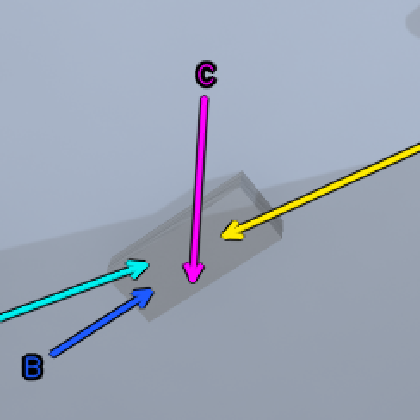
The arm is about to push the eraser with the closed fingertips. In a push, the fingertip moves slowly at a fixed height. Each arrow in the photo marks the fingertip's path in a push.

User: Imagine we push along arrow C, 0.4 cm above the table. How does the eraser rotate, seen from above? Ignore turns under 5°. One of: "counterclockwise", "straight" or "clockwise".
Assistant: clockwise
